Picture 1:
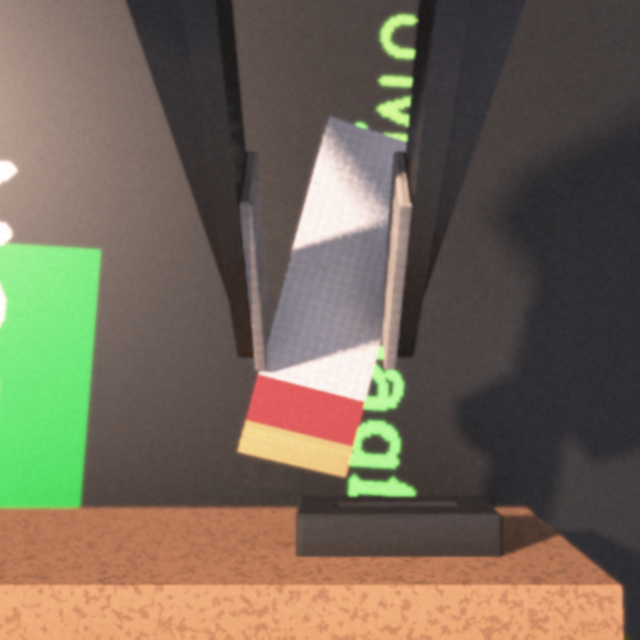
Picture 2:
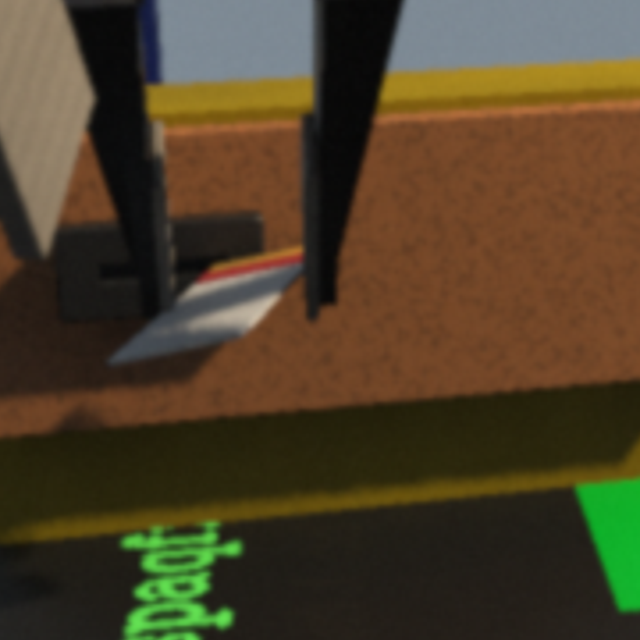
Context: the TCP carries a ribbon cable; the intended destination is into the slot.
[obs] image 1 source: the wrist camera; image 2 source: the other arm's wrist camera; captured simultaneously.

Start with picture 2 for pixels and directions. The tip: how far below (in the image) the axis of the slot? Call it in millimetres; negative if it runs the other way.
-2.0

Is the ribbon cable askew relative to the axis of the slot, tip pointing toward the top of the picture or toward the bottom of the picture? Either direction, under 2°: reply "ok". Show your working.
Tip at [271, 256]
30 mm back along its center line: [209, 315]
If it were straight, that would be at [281, 308]
The difference has a component of 5.3 px toward the bottom of the picture
At about 8.83 px/mm, that's 5.3 / 8.83 = 0.6 mm
Its tail end leans asin(0.6 / 30) = 1° that way, so its tip points toward the top of the picture
Final answer: ok

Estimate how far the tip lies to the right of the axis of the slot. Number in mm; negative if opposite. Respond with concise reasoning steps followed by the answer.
Tip at [271, 256], slot at [162, 269]
Gap along the axis ≈ 5.4 mm
Pushed straight in, it lands at [270, 248]
Its miss has a component of 108.5 px right
Scale that way ≈ 8.18 px/mm
Offset = 108.5 / 8.18 = 13.3 mm
Final answer: 13.3

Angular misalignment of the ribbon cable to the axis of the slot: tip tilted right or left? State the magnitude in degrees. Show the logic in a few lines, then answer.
Tip at [271, 256]
30 mm back along its center line: [209, 315]
If it were straight, that would be at [281, 308]
The difference has a component of 71.5 px left
At about 9.25 px/mm, that's 71.5 / 9.25 = 7.7 mm
Its tail end leans asin(7.7 / 30) = 15° that way, so its tip points right
Final answer: Right, 15°

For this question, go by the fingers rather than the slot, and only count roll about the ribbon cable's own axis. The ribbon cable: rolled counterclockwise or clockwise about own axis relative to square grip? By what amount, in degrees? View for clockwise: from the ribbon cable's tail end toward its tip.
Counterclockwise, 11°

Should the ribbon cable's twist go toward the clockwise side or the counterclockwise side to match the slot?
clockwise

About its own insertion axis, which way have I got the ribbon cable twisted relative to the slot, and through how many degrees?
Counterclockwise, through 11 degrees.
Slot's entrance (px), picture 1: [395, 504]
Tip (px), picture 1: [292, 464]
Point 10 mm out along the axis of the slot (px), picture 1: [394, 426]
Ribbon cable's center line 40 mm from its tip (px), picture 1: [371, 166]
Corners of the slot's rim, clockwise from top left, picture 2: [97, 266], [225, 257], [226, 273], [98, 282]
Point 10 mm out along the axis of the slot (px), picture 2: [161, 286]
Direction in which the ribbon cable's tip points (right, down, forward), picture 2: [0.00, -0.12, 0.99]
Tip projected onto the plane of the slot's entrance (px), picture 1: [292, 507]

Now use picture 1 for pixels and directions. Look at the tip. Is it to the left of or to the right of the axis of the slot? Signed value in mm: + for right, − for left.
-13.3
